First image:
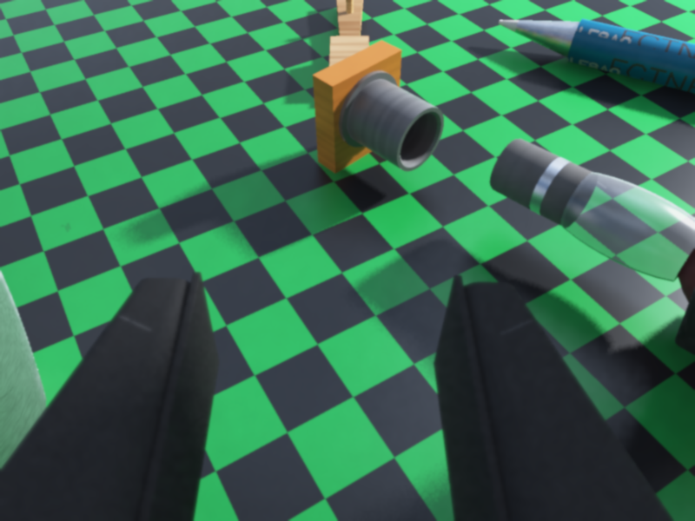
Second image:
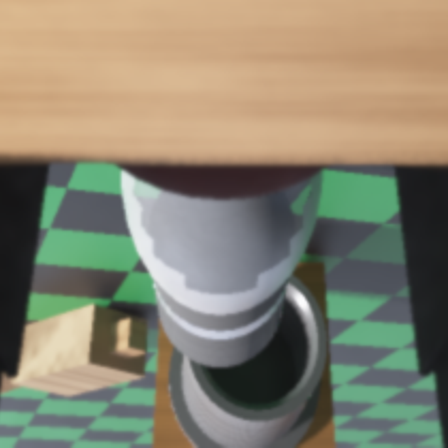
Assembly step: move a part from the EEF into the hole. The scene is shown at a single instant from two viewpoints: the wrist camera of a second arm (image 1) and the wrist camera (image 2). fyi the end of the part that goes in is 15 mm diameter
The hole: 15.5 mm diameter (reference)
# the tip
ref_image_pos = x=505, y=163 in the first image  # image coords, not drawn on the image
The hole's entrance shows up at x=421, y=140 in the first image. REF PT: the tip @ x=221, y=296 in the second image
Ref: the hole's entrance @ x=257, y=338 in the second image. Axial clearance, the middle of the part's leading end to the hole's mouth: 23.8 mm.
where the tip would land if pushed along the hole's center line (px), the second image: x=209, y=350
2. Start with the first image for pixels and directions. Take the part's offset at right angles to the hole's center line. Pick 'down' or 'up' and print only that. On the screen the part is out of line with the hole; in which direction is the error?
up
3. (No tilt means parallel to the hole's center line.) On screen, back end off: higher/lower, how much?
Higher, 2°
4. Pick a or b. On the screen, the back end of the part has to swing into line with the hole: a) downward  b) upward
a
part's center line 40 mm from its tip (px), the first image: x=651, y=236
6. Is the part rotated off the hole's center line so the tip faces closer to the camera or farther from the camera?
closer
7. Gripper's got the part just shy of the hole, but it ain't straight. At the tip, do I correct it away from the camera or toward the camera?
Away
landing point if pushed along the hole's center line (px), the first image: x=437, y=125
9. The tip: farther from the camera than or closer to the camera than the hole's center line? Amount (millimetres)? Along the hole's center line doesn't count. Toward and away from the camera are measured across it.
farther, 4 mm
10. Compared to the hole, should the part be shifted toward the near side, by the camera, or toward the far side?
Toward the near side, 4 mm.
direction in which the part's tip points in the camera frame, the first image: [-0.73, -0.50, 0.47]
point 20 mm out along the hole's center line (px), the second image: x=272, y=293
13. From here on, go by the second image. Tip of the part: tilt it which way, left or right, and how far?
3° to the left
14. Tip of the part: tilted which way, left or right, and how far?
3° to the right
